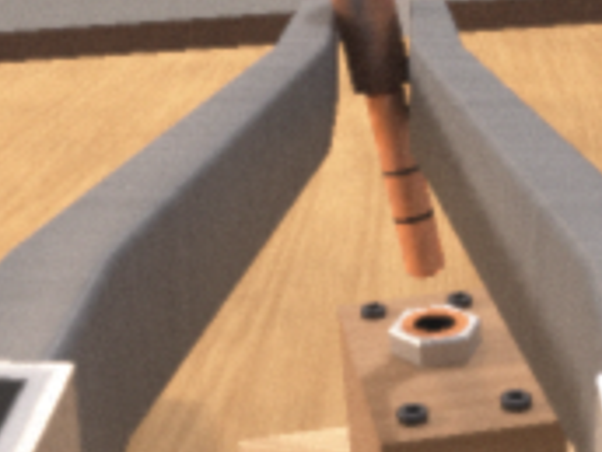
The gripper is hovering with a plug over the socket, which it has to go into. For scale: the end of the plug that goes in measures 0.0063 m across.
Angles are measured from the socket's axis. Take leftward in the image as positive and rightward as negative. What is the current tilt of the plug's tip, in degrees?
-9°

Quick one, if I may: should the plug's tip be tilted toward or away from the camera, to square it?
Away
